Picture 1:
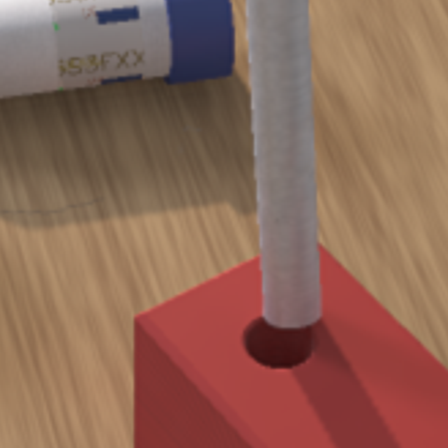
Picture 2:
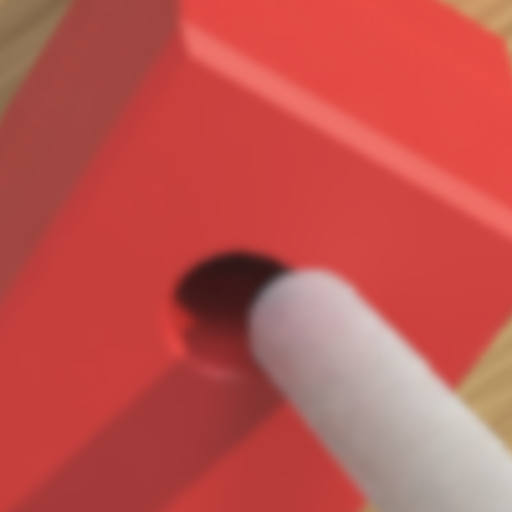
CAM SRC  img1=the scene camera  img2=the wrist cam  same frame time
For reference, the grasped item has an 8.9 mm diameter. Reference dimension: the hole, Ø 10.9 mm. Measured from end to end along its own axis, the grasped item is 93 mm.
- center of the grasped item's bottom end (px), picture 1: [292, 313]
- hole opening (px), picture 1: [279, 341]
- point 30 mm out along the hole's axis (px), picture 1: [290, 199]
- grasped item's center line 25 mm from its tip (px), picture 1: [285, 167]
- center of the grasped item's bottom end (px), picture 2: [306, 327]
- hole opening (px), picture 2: [240, 316]
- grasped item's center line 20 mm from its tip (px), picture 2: [390, 422]
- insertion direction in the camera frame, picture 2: [-0.19, -0.61, 0.77]
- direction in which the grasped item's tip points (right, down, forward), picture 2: [-0.43, -0.42, 0.80]
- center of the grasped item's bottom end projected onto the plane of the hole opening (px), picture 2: [305, 317]
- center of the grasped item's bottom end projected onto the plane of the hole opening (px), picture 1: [292, 320]
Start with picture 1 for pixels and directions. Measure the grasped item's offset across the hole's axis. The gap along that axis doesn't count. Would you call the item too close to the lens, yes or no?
No
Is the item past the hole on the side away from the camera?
Yes
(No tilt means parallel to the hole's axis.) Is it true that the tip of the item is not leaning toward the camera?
No
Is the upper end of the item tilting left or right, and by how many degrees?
Left, 7 degrees
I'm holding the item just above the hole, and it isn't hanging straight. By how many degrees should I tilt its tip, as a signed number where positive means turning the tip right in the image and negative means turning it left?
-7°
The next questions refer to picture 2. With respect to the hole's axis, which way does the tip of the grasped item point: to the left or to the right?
left
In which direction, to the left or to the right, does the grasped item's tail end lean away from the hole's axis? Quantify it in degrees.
14° right
